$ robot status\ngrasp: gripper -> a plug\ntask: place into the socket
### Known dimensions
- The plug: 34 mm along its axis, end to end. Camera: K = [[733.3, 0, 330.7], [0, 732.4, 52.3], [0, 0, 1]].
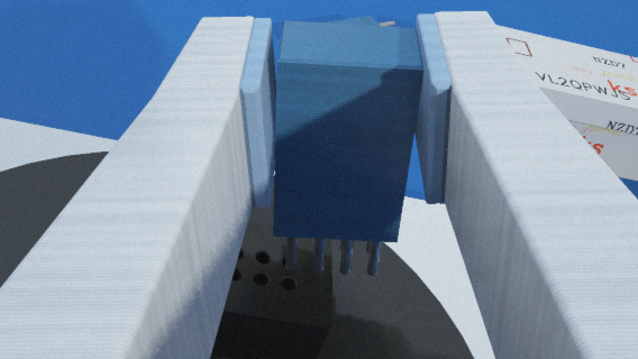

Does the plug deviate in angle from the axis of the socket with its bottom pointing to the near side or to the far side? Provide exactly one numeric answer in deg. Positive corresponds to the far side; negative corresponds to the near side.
3
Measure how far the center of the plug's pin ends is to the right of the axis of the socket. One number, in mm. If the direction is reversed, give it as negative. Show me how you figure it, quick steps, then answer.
Bottom at (331, 259), socket at (249, 265)
Gap along the axis ≈ 1.4 mm
Pushed straight in, it lands at (329, 266)
Its miss has a component of 75.9 px right
Scale that way ≈ 7.71 px/mm
Offset = 75.9 / 7.71 = 9.8 mm
Answer: 9.8
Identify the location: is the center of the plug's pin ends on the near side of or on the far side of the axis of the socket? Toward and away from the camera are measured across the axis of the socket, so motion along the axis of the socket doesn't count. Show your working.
Bottom at (331, 259), socket at (249, 265)
Gap along the axis ≈ 1.4 mm
Pushed straight in, it lands at (329, 266)
Its miss has a component of 25.9 px to the far side
Scale that way ≈ 5.91 px/mm
Offset = 25.9 / 5.91 = 4.4 mm
Answer: Far side
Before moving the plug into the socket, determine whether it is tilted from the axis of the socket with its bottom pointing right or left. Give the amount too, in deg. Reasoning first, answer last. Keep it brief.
Bottom at (331, 259)
30 mm back along its center line: (348, 71)
If it were straight, that would be at (402, 76)
The difference has a component of 52.9 px left
At about 9.17 px/mm, that's 52.9 / 9.17 = 5.8 mm
Its tail end leans asin(5.8 / 30) = 11° that way, so its bottom points right
Answer: 11° right
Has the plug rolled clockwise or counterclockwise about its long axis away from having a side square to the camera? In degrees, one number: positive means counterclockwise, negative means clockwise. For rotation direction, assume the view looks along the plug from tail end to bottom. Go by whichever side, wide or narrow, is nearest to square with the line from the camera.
3
